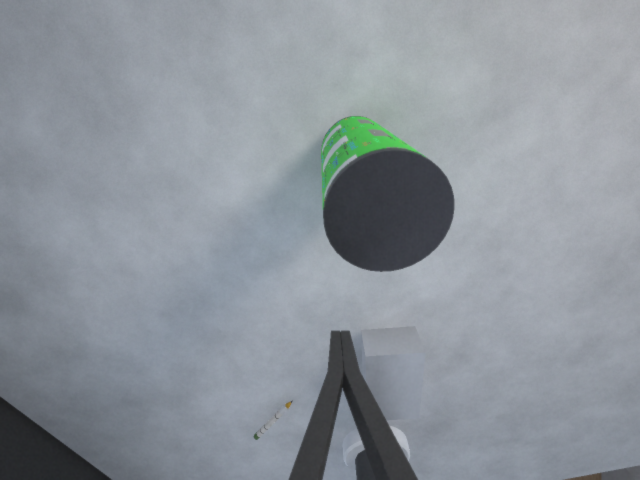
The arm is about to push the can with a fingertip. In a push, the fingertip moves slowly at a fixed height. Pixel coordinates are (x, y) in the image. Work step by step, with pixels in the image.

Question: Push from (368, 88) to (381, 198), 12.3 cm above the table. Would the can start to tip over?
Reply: Center of mass: (365, 173)
The push is 12.3 cm up, and the edge of the base is 2.6 cm past the center of mass.
Tipping takes table friction over about 0.2, and most tables have more.
Answer: Yes.
